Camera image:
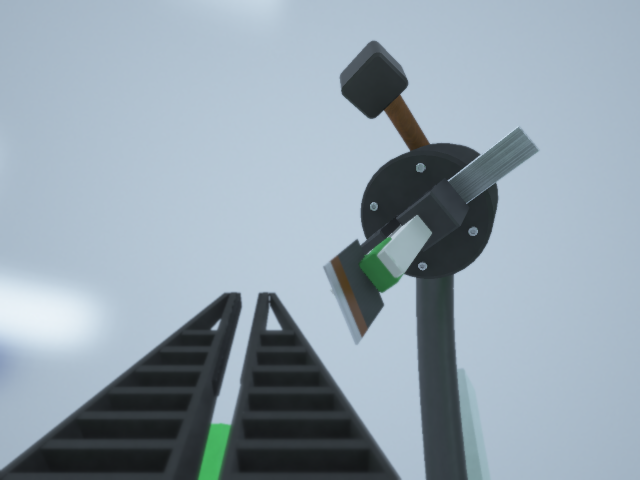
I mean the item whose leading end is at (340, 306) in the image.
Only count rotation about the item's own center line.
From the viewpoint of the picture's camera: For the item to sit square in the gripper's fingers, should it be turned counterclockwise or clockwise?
counterclockwise

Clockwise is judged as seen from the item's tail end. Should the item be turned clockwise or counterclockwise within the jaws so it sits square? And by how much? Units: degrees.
19 degrees clockwise

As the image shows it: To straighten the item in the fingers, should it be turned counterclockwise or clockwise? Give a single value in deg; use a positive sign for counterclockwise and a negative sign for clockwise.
19

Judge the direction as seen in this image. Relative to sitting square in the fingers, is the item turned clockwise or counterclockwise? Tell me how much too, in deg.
19 degrees clockwise
